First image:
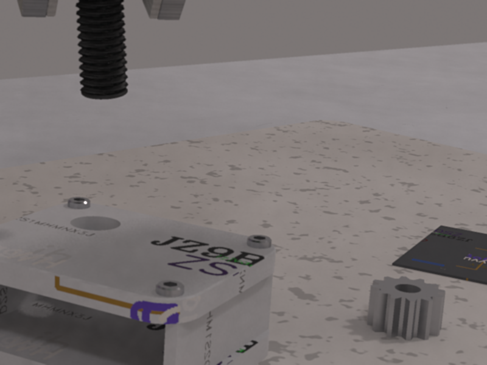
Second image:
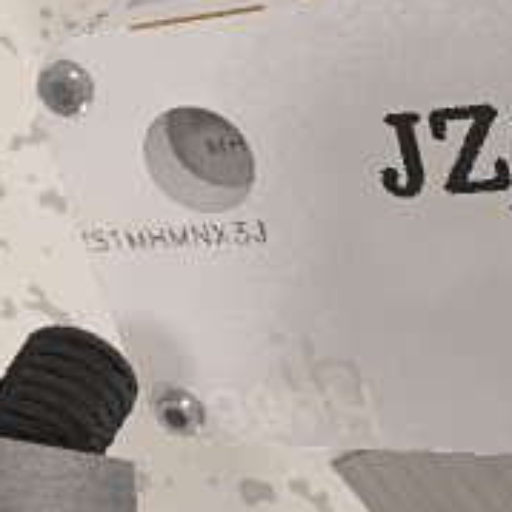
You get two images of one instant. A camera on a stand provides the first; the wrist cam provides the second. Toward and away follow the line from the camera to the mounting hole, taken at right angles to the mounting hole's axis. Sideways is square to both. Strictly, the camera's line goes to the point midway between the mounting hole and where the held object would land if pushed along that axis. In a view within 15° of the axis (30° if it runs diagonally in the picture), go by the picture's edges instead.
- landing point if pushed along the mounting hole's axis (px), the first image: (99, 228)
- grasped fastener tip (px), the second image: (82, 368)

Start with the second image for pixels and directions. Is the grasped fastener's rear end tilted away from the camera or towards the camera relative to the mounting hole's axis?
away
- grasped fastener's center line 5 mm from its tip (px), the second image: (59, 405)
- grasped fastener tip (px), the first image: (104, 93)
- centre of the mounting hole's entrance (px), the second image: (198, 161)
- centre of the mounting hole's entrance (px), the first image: (95, 223)
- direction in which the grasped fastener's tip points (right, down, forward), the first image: [0.01, 0.93, 0.35]
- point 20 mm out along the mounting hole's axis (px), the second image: (114, 259)

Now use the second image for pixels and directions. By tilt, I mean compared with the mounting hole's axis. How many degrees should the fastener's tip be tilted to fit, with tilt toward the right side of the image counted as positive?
6°

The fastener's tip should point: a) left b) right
b
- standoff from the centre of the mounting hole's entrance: 34.9 mm
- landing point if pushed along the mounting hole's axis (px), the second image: (233, 183)
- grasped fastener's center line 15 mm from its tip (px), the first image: (101, 33)
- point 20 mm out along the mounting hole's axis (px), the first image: (98, 147)
